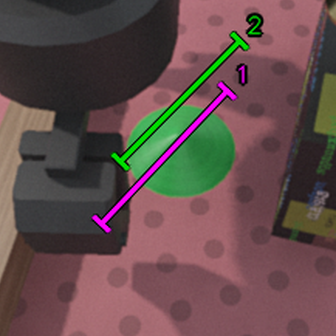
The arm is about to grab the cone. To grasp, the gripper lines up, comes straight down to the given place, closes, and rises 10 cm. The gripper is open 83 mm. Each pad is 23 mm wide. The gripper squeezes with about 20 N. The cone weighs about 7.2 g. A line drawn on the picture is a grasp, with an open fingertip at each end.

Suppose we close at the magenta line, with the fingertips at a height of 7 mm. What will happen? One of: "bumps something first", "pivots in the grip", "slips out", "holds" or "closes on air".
slips out
